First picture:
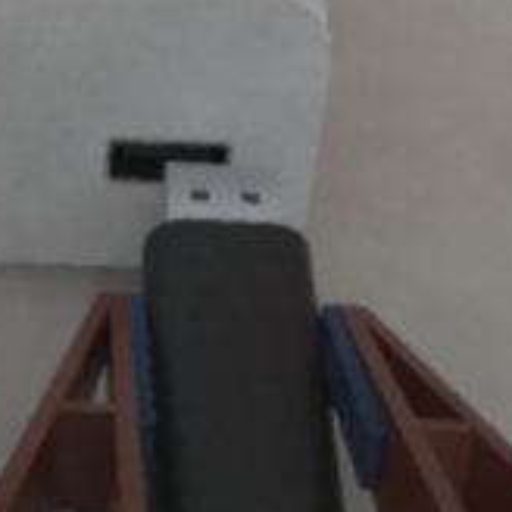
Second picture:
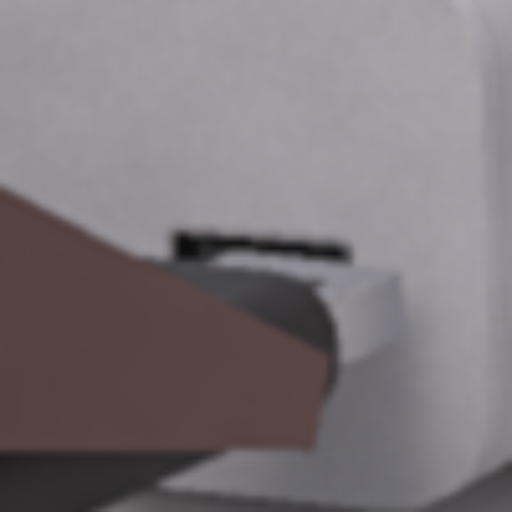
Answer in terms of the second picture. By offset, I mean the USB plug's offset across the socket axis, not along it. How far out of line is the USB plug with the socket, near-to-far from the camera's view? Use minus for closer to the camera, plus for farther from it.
-5.0 mm
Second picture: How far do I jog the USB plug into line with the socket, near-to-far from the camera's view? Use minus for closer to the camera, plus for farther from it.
+5.0 mm
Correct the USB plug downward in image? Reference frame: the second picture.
No
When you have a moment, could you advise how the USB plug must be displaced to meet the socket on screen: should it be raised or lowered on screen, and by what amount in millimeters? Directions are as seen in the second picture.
Raised, 2.5 mm
